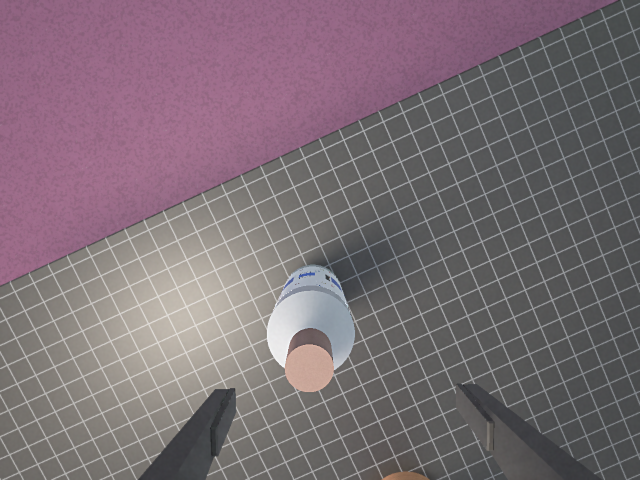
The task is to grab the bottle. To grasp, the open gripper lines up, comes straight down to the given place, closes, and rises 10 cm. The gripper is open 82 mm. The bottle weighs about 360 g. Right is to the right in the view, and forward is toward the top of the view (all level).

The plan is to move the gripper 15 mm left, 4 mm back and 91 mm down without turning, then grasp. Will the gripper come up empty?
Yes
